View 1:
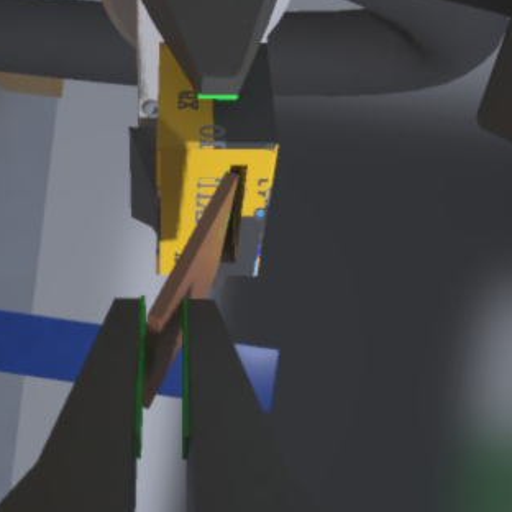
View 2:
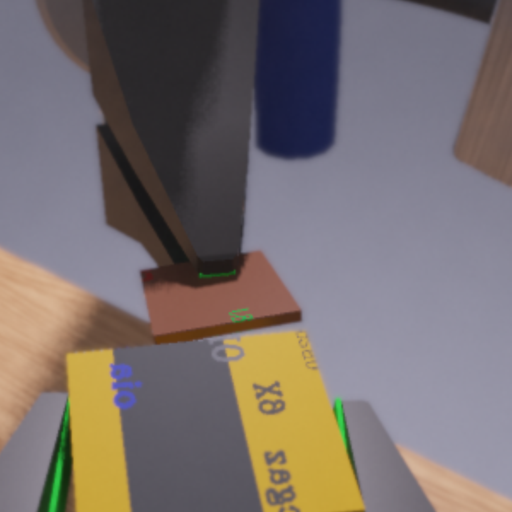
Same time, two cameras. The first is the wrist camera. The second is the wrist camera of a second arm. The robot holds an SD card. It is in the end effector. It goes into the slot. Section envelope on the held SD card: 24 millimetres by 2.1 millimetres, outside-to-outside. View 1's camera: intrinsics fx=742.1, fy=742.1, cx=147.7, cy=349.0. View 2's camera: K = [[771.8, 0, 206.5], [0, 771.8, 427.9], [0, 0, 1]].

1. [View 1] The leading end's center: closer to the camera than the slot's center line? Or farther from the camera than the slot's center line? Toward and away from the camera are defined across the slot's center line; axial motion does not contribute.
closer

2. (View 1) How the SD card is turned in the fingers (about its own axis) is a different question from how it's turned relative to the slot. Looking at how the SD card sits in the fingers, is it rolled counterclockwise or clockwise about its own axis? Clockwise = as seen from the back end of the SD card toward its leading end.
clockwise

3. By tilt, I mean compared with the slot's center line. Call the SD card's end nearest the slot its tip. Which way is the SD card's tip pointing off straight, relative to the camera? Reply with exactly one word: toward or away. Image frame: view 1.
away

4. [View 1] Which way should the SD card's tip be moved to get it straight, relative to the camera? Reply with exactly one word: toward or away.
toward

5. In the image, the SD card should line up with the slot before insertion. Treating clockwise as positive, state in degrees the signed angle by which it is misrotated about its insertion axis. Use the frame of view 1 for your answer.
+4.8°

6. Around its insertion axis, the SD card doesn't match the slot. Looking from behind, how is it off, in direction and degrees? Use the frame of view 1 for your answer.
Clockwise by 4.8°

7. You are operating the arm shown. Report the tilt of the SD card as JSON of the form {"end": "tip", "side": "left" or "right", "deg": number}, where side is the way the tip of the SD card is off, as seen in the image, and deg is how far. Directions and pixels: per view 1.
{"end": "tip", "side": "right", "deg": 21.4}

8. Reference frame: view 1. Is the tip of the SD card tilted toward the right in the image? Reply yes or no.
yes

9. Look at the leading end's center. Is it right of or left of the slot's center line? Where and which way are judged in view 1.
left
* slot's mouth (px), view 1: (233, 217)
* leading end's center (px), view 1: (221, 225)
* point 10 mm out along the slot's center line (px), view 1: (235, 256)
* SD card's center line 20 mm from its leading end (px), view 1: (177, 309)
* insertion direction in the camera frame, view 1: [0.03, -0.81, 0.59]
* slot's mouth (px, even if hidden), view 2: (189, 367)
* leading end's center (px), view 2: (229, 329)
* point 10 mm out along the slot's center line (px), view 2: (180, 320)
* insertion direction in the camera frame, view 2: [0.16, 0.78, -0.60]
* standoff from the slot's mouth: 10.2 mm
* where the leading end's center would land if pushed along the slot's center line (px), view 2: (240, 376)
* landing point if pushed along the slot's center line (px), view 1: (219, 185)
